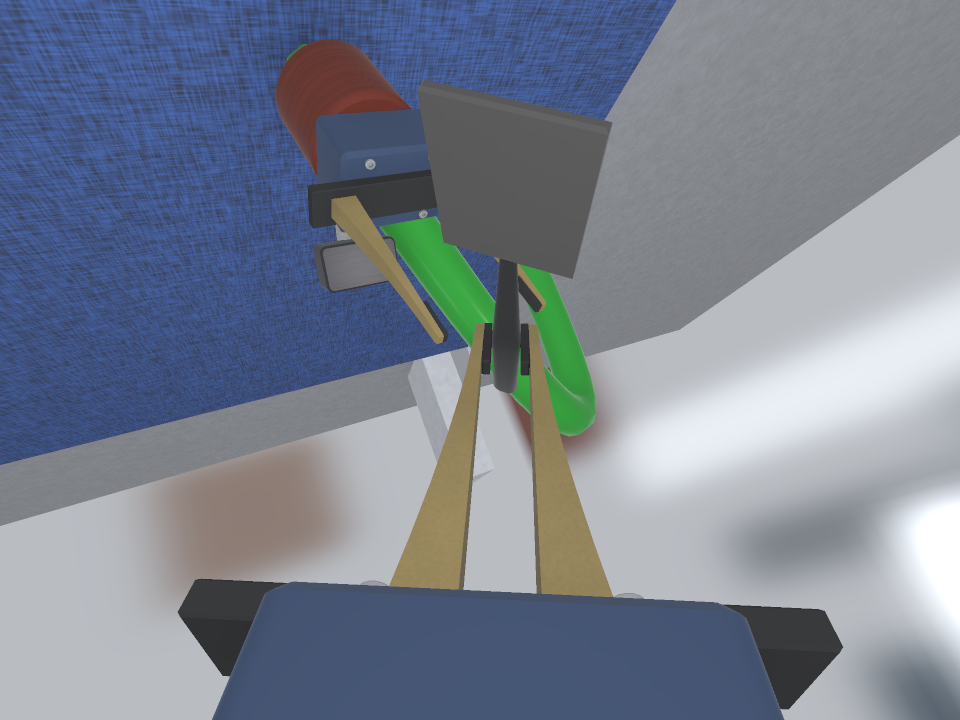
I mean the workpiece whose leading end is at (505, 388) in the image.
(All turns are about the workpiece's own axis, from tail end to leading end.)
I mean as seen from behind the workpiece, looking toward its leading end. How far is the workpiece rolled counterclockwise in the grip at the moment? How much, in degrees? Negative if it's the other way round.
-17
